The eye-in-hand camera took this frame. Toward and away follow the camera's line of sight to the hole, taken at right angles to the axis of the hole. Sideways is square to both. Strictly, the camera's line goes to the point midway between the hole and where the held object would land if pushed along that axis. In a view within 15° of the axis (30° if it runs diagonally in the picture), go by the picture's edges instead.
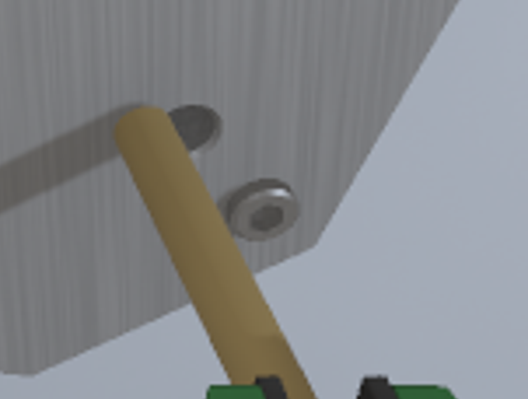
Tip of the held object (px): (140, 125)
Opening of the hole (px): (186, 133)
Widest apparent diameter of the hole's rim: 63 px
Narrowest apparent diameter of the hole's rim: 45 px
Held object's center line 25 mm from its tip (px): (262, 370)
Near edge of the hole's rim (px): (177, 112)
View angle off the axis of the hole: 42°
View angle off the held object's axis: 48°
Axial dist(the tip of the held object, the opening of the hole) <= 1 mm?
Yes
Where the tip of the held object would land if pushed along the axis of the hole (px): (138, 122)
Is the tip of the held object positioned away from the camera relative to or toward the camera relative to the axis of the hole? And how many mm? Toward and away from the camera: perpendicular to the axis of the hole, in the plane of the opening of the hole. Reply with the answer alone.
Toward, 3.1 mm
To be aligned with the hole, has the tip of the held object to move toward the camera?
No
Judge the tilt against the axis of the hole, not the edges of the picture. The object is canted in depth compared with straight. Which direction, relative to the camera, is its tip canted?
Toward the camera
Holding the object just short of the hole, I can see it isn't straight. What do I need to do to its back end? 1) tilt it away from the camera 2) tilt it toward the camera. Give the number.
2
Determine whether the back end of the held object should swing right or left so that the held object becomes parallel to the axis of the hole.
Left
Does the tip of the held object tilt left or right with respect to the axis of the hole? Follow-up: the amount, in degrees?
Left, 2°
